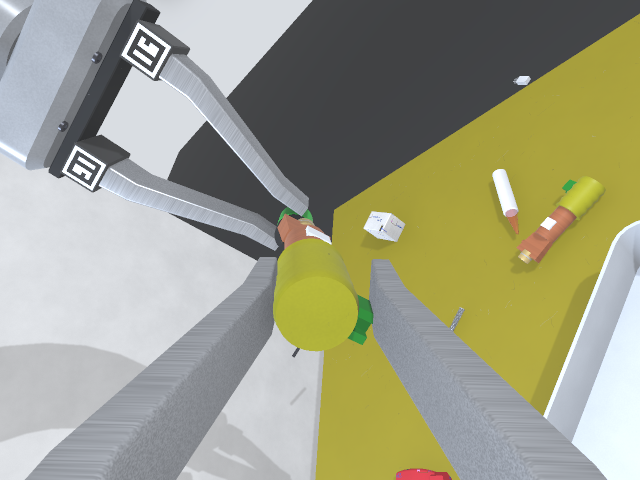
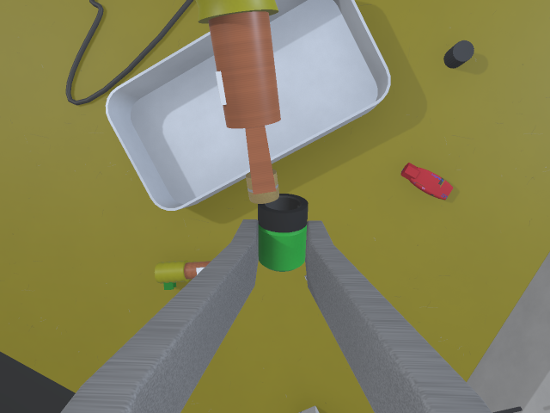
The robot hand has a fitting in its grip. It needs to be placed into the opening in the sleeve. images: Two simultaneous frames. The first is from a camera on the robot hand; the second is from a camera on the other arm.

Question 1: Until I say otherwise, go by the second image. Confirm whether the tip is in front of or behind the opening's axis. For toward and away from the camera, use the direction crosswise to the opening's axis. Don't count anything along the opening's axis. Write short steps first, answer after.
The second image: tip at [264, 198], opening at [282, 202]
The first image: tip at [303, 228], opening at [292, 236]
Let g be the gap along the axis, d the offset away from the second image's camera, and s the offset to the right in the second image
s ≈ -6.6 mm
In the second image it looks 1.5 mm out along the axis: 0.92 g + 0.39 d + 0.01 s = 1.5
In the first image it looks 4.3 mm across the axis (right is positive): 0.92 d - 0.38 s = 4.3
Solving: g = 0.9 mm, d = 1.9 mm
Final answer: Behind
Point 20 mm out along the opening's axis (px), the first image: [289, 253]
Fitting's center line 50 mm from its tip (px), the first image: [309, 264]
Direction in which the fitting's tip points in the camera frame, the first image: [-0.08, -0.28, 0.96]
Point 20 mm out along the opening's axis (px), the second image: [284, 147]
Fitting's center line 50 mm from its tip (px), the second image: [242, 46]
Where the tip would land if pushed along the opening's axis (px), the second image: [264, 200]
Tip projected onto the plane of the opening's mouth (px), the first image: [303, 228]
